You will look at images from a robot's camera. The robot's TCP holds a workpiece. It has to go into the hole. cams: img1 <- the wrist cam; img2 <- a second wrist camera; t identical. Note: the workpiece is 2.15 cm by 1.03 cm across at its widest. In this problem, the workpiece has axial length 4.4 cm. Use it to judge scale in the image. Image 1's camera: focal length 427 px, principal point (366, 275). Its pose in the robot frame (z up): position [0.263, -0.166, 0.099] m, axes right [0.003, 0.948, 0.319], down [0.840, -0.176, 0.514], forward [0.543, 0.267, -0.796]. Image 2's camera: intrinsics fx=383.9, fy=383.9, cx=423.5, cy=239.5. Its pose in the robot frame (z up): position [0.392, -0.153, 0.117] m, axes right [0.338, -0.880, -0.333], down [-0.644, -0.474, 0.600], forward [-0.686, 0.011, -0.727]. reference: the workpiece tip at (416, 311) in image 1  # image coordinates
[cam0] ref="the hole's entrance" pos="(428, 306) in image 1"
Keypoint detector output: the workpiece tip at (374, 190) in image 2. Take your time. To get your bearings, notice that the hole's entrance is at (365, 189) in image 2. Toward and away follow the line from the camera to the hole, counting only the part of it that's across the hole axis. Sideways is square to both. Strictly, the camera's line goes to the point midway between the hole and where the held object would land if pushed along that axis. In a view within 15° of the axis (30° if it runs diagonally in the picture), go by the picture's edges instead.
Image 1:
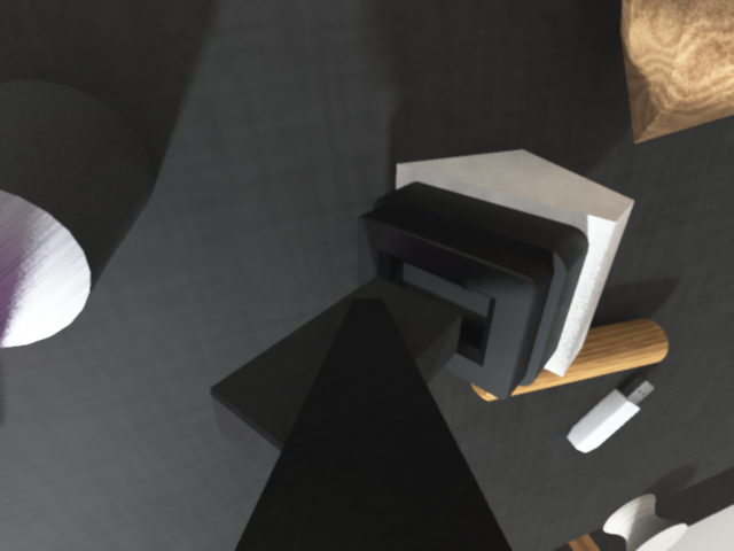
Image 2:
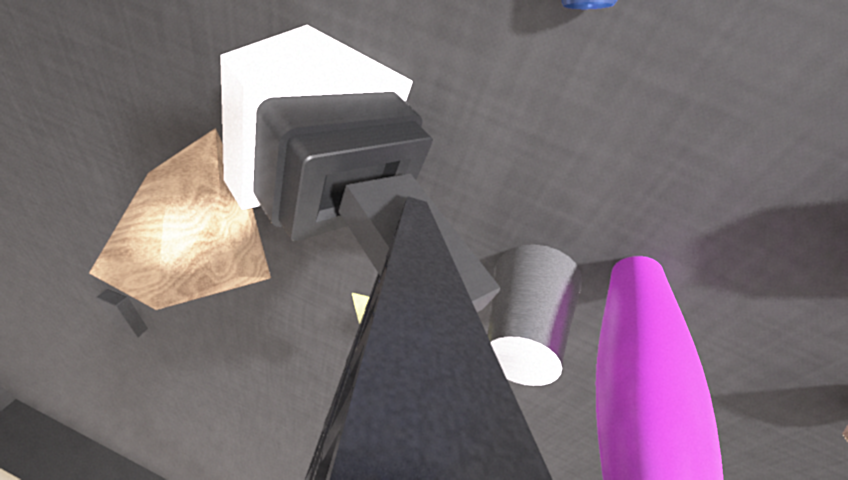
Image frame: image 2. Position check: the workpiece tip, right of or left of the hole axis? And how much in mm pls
right, 2 mm
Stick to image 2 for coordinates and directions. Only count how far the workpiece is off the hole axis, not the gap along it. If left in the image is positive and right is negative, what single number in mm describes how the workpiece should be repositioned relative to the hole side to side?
+2 mm
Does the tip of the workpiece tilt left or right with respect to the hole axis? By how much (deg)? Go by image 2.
right, 3 deg
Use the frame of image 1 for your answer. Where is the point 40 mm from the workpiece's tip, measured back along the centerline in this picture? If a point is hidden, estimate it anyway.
(275, 432)
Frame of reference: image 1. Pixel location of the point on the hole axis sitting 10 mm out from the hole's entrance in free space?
(400, 328)
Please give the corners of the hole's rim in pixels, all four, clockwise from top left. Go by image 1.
(384, 259), (485, 303), (475, 355), (383, 308)
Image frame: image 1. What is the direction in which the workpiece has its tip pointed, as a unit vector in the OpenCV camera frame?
[0.62, -0.41, 0.67]
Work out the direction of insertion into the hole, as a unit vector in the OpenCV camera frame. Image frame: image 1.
[0.66, -0.41, 0.63]
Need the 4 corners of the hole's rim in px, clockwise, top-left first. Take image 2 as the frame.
(331, 179), (404, 164), (391, 197), (322, 215)
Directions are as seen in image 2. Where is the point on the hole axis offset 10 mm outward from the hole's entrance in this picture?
(384, 213)
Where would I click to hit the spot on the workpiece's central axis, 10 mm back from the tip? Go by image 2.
(392, 215)
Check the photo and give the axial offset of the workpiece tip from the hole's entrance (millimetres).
2 mm
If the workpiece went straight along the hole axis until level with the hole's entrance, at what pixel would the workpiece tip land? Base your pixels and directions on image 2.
(370, 185)
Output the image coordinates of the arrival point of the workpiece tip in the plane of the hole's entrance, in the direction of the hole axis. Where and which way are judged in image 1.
(422, 307)
